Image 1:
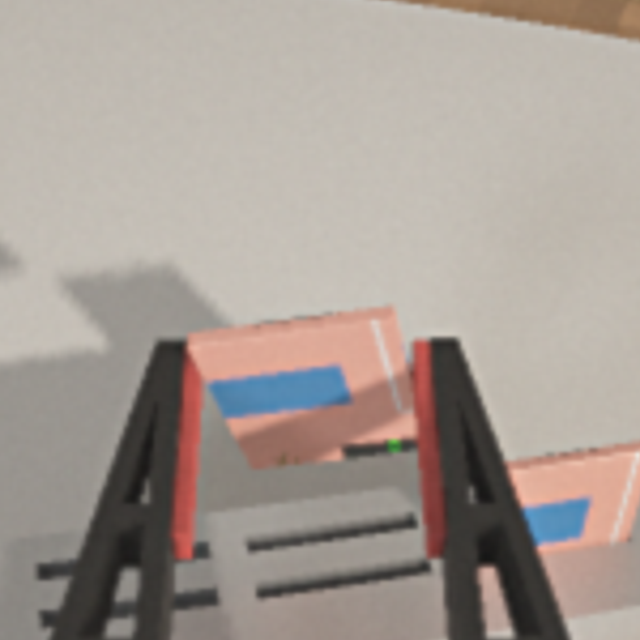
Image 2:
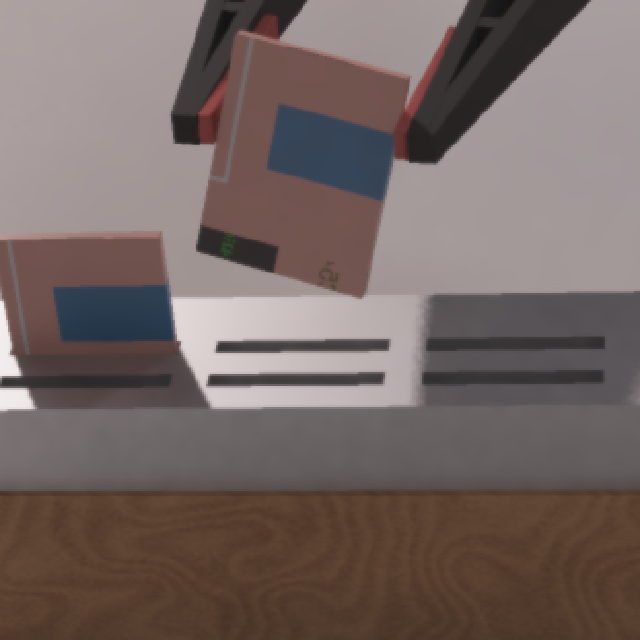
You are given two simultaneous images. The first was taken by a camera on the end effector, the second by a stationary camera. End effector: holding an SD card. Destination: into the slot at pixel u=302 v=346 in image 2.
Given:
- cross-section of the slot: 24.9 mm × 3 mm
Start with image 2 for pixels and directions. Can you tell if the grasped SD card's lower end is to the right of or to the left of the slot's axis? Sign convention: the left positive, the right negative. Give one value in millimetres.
1.9
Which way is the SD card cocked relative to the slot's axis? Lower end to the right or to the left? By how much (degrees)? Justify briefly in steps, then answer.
Lower end at (280, 273)
30 mm back along its center line: (320, 68)
If it were straight, that would be at (257, 81)
The difference has a component of 63.8 px to the right
At about 7.6 px/mm, that's 63.8 / 7.6 = 8.4 mm
Its back end leans asin(8.4 / 30) = 16° that way, so its lower end points to the left
So: Left, 16 degrees
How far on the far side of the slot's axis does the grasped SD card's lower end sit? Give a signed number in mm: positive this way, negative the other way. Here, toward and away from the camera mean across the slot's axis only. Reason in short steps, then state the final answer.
Image 2: lower end at (280, 273), slot at (302, 346)
Image 1: lower end at (339, 453), slot at (343, 577)
Let g be the gap along the axis, d the offset away from image 2's camera, and s the offset to the right in image 2
s ≈ -1.9 mm
In image 2 it looks 10.2 mm out along the axis: 0.83 g + 0.56 d = 10.2
In image 1 it looks 16.5 mm out along the axis: 0.59 g - 0.73 d - 0.34 s = 16.5
Solving: g = 17.4 mm, d = -7.6 mm
So: -7.6
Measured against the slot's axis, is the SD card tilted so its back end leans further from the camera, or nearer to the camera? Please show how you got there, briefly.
If it were straight, the SD card would be seen about 58° from end-on
It's seen about 67° from end-on
Its back end leans 67 - 58 = 9° further from the camera, so its lower end points nearer to the camera
So: Further
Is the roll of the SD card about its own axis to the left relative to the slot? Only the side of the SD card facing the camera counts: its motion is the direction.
Yes
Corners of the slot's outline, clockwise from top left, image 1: (253, 582), (427, 556), (432, 573), (257, 599)
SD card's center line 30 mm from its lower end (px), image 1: (293, 335)
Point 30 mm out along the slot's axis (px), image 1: (351, 433)
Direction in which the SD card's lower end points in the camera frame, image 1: [0.23, 0.49, 0.84]
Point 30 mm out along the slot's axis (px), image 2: (281, 164)
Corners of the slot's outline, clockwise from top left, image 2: (217, 341), (390, 339), (388, 351), (214, 353)
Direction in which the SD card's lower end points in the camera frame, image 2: [-0.17, 0.92, 0.34]
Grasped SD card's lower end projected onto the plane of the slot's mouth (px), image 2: (292, 377)
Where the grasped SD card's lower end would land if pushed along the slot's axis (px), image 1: (336, 534)
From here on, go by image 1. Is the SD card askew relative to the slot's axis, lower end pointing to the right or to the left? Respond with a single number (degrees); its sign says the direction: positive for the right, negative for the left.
11
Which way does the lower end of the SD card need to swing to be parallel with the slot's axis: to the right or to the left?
Left
